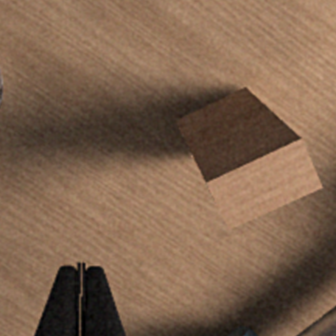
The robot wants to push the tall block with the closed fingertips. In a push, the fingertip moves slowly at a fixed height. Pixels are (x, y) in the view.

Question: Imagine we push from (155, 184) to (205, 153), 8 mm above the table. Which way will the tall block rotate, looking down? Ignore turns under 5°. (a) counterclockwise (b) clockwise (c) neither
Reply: a

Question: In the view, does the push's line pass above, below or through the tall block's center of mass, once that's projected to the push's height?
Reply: Below it

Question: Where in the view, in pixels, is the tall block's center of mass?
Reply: (238, 149)
